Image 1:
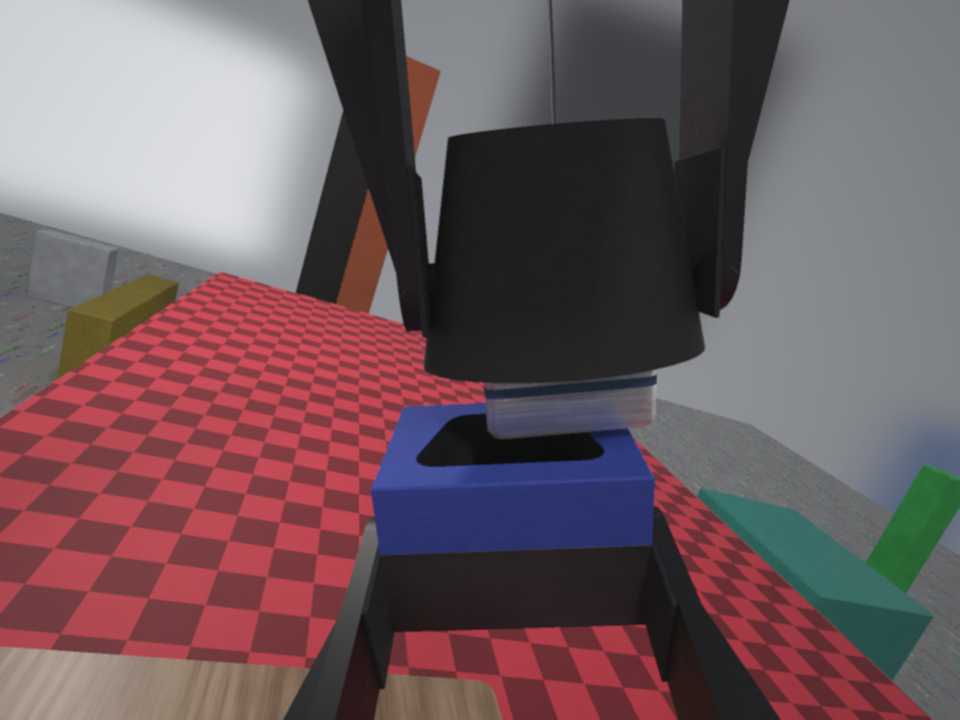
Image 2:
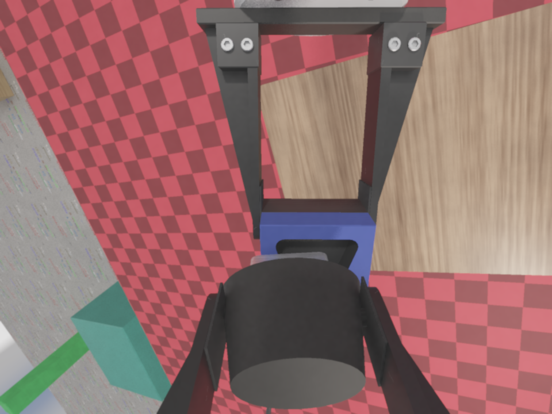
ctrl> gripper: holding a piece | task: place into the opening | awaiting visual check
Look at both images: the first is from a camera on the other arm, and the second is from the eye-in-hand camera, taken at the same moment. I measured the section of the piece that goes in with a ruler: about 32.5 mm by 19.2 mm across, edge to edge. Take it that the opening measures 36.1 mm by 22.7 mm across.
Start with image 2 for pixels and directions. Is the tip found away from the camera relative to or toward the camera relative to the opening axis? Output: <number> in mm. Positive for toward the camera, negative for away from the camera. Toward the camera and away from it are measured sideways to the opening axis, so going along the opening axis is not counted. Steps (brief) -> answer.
Image 2: tip at (289, 271), opening at (316, 261)
Image 1: tip at (564, 413), opening at (508, 435)
Let g be the gap along the axis, d the offset away from image 2's camera, and s the offset to the right in image 2
s ≈ -12.2 mm
In image 2 it looks 2.0 mm out along the axis: 0.54 g + 0.84 d + 0.07 s = 2.0
In image 1 it looks 4.0 mm out along the axis: 0.89 g + 0.45 d - 0.06 s = 4.0
Solving: g = 2.9 mm, d = 1.5 mm
Final answer: -1.5

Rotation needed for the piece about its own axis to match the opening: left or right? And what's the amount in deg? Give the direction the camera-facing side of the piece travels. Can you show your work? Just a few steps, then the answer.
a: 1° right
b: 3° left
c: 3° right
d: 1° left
Across its tip, its midline runs from (255, 273) to (324, 269)
Matched to the opening, that would run from (254, 271) to (324, 271)
So it's rolled about 3° left
Final answer: c

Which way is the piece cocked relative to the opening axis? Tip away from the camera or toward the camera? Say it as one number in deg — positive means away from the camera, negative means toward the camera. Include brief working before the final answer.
If it were straight, the piece would be seen about 34° from end-on
It's seen about 35° from end-on
Its back end leans 35 - 34 = 1° away from the camera, so its tip points toward the camera
Final answer: -1

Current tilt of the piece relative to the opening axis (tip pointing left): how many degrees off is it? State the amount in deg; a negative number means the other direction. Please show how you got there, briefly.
Tip at (289, 271)
50 mm back along its center line: (296, 370)
If it were straight, that would be at (294, 368)
The difference has a component of 2.0 px right
At about 3.4 px/mm, that's 2.0 / 3.4 = 0.6 mm
Its back end leans asin(0.6 / 50) = 1° that way, so its tip points left
Final answer: 1

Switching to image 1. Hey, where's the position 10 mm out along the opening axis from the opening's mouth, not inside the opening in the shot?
(506, 390)

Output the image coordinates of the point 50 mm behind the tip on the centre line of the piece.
(556, 157)

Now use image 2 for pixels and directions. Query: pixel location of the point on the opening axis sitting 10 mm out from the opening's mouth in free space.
(318, 274)

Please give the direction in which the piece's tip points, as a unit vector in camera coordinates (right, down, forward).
[0.00, -0.39, 0.92]

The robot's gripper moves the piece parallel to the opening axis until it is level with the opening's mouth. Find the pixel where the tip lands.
(289, 267)

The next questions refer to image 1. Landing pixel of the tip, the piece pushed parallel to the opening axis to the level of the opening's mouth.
(564, 426)

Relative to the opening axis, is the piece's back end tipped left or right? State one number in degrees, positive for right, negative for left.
-1

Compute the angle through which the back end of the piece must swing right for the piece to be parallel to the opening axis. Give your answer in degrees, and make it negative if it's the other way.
1
